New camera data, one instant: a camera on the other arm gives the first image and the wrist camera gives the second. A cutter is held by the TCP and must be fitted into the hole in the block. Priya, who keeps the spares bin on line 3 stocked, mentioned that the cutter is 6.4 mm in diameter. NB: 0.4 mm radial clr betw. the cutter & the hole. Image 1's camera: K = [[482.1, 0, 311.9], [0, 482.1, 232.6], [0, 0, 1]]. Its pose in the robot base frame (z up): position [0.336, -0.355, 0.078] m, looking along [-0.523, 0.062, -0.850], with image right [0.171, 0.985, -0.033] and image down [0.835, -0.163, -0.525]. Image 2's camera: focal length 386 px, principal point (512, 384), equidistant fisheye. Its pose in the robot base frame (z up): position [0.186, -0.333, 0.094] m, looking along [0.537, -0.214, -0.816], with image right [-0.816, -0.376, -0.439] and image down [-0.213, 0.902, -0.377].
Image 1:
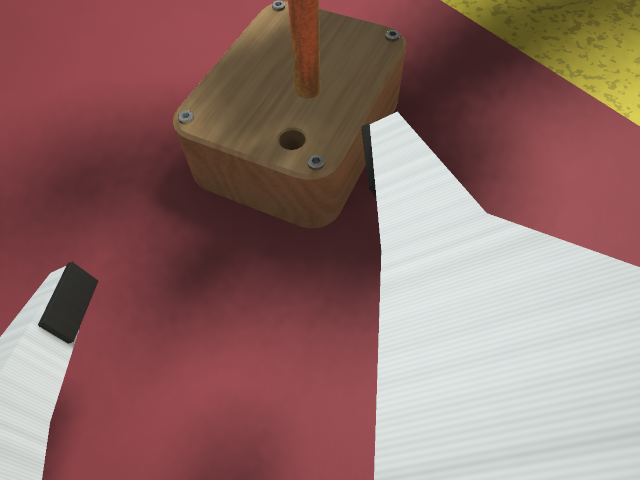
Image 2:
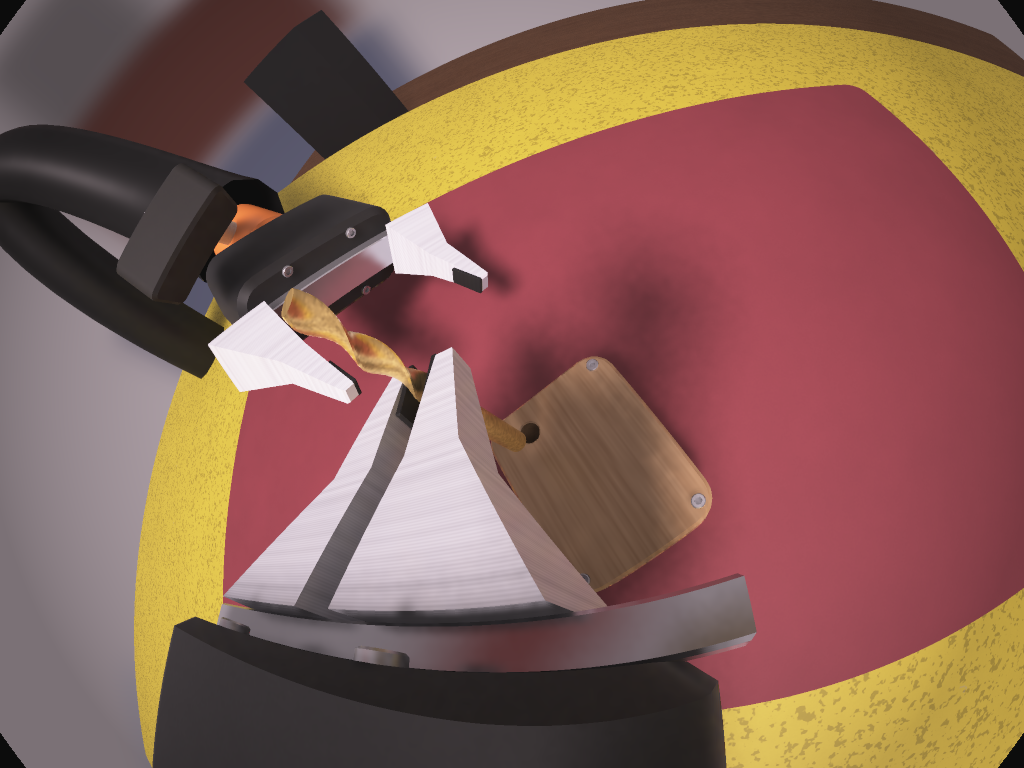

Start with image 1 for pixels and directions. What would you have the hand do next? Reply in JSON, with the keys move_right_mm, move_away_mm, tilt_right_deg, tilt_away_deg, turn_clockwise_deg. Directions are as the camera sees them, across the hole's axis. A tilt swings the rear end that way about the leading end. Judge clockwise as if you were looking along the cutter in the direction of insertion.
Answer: {"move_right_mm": -5.0, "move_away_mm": -4.5, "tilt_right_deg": 0, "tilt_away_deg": 2, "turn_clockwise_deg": 0}
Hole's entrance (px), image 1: (292, 138)
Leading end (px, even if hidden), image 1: (307, 91)
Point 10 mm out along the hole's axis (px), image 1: (289, 111)
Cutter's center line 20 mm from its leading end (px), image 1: (304, 22)
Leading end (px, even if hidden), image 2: (517, 442)
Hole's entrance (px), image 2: (529, 432)
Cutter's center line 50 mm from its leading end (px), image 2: (402, 374)
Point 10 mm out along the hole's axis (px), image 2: (516, 424)
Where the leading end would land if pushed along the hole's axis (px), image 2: (533, 451)
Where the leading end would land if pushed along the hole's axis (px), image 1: (309, 125)
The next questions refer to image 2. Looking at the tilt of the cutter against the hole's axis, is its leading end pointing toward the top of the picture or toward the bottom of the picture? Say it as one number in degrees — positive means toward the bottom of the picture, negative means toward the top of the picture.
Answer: 1.1
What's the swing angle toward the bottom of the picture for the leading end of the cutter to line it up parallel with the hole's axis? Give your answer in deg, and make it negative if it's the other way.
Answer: -1.1
